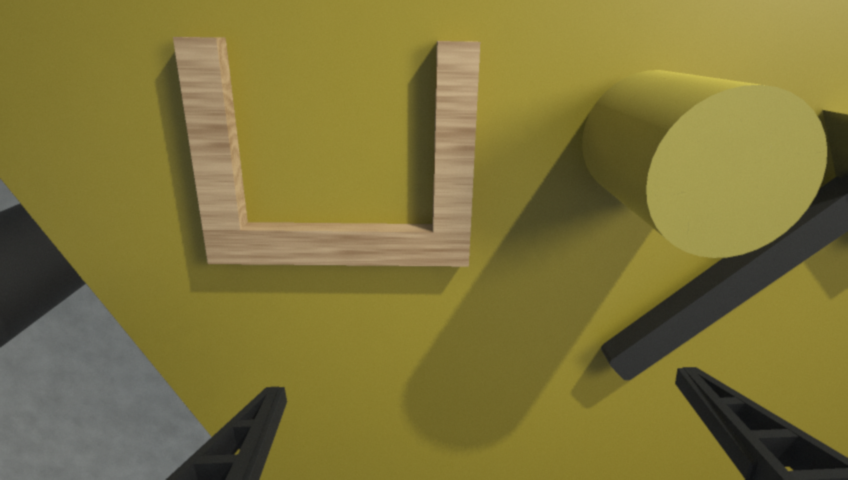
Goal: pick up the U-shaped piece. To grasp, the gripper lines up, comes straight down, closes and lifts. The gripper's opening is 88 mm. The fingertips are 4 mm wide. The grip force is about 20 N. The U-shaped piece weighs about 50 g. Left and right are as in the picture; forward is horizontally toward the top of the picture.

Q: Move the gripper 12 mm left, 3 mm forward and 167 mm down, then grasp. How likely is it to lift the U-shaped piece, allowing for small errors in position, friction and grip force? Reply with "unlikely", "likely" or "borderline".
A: likely

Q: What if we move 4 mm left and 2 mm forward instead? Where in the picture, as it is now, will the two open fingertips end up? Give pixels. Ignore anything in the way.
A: [266, 386] and [657, 368]

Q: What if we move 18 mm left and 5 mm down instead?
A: [215, 380] and [589, 362]

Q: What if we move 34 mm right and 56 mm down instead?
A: [430, 282] and [700, 269]

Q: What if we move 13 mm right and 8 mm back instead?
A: [345, 421] and [724, 403]

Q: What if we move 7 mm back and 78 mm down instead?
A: [338, 274] and [574, 262]

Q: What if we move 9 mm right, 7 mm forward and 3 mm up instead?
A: [322, 376] and [731, 356]

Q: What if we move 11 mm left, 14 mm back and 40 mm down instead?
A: [286, 347] and [571, 334]

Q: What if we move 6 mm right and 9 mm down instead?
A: [321, 368] and [683, 351]
